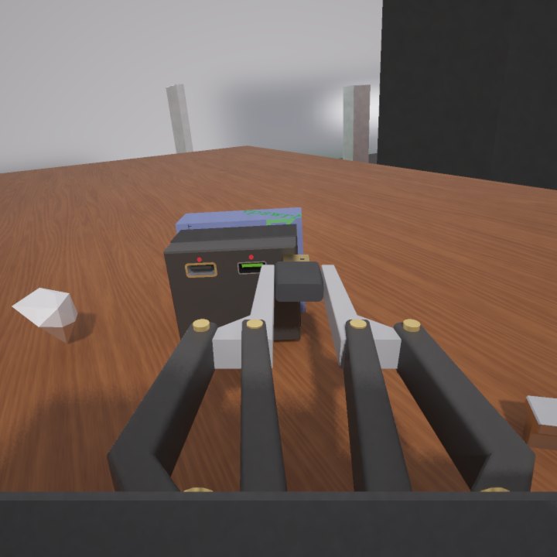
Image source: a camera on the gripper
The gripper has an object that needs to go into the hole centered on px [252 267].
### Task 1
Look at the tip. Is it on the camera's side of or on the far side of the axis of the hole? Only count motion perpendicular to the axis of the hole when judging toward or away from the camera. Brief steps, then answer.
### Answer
Tip at [295, 259], hole at [252, 267]
Gap along the axis ≈ 0.4 mm
Pushed straight in, it lands at [295, 258]
Its miss has a component of 14.4 px towards the camera
Scale that way ≈ 2.02 px/mm
Offset = 14.4 / 2.02 = 7.1 mm
So: Camera's side
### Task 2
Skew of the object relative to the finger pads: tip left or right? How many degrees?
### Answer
0°
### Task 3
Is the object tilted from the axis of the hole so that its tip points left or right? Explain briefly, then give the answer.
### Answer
Tip at [295, 259]
30 mm back along its center line: [298, 287]
If it were straight, that would be at [295, 287]
The difference has a component of 2.8 px right
At about 2.59 px/mm, that's 2.8 / 2.59 = 1.1 mm
Its back end leans asin(1.1 / 30) = 2° that way, so its tip points left
So: Left
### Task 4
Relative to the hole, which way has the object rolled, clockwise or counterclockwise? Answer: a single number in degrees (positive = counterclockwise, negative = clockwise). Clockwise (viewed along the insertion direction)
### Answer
-4
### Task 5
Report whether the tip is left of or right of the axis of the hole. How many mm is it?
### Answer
Right, 19.3 mm
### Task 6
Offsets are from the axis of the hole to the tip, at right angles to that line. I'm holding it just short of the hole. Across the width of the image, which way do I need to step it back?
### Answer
To the left.
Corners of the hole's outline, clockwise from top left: [238, 263], [265, 262], [266, 272], [239, 273]
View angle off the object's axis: 21°
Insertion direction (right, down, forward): [0.04, -0.41, 0.91]
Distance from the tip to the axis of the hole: 20.6 mm
